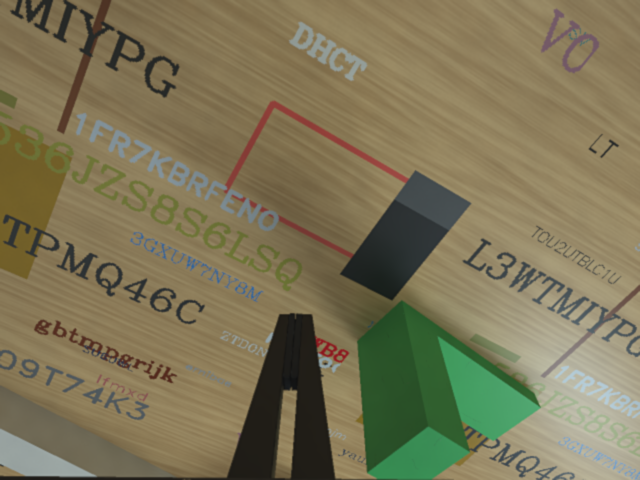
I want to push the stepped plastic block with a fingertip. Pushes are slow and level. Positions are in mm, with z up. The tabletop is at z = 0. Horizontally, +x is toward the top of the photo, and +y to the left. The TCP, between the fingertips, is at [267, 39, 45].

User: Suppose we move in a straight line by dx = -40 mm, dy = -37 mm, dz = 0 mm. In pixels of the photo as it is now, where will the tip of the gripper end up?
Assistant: [400, 408]

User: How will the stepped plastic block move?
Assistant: It slides along with almost no turn.

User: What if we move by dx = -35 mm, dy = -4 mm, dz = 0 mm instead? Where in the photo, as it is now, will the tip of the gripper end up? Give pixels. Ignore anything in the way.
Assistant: [309, 396]

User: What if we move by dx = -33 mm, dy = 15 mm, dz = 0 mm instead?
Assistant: [255, 393]
